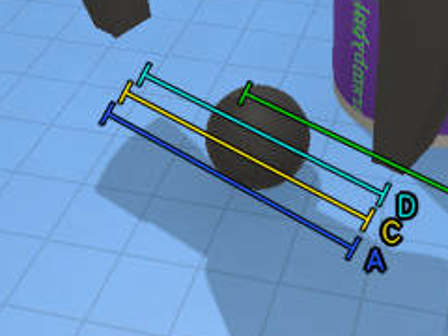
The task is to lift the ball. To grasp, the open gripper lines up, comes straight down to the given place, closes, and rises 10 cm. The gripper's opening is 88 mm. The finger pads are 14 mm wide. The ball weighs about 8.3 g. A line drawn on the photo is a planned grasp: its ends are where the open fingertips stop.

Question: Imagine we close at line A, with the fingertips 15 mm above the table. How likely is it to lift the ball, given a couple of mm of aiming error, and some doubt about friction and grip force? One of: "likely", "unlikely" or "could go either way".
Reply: unlikely
